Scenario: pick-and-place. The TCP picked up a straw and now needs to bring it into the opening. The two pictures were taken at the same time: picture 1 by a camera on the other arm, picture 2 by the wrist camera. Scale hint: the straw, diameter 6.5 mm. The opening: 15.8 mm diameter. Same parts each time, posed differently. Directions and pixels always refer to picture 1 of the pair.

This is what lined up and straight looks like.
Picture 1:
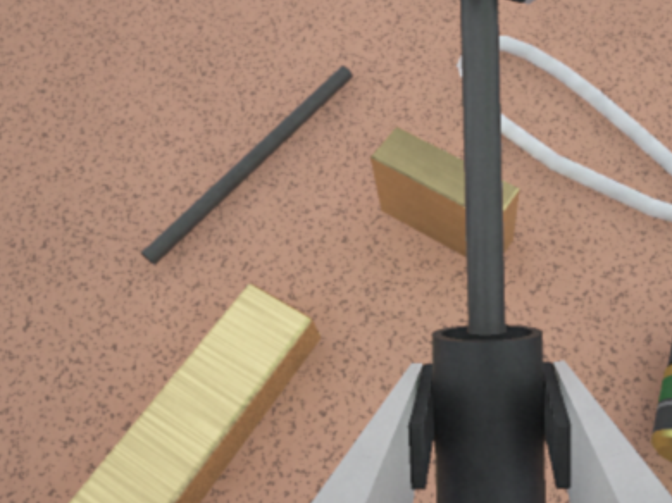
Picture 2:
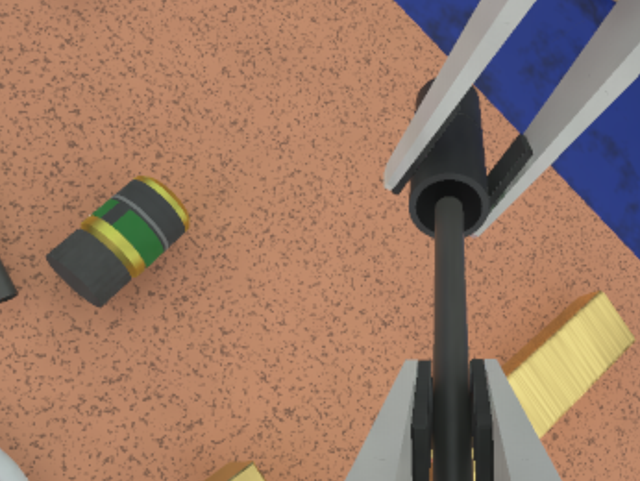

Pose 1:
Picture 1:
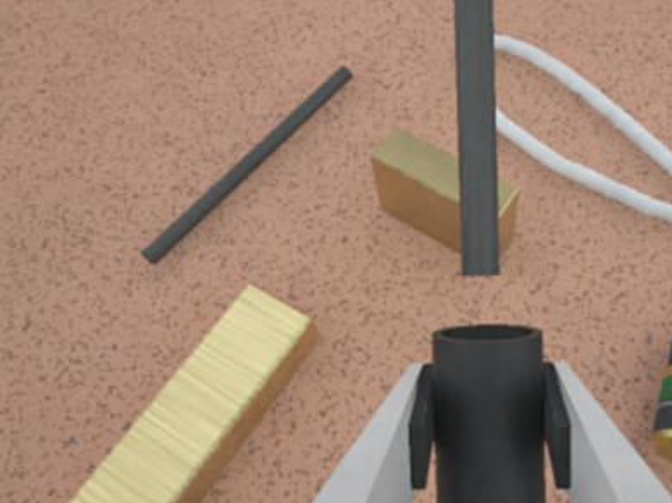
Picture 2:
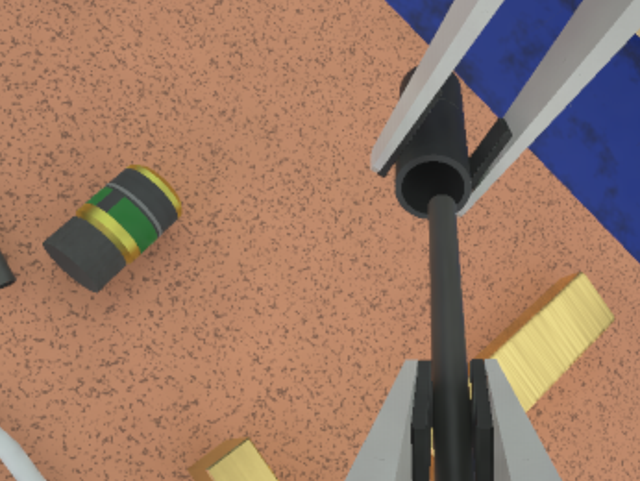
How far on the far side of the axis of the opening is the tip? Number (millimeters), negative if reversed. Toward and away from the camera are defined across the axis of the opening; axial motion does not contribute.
-2.3
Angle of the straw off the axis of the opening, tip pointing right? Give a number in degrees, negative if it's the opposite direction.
0
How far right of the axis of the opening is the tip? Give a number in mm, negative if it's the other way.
-0.8
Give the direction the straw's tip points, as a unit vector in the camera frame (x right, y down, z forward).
[0.03, 1.00, 0.06]
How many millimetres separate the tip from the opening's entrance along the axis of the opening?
10.1 mm
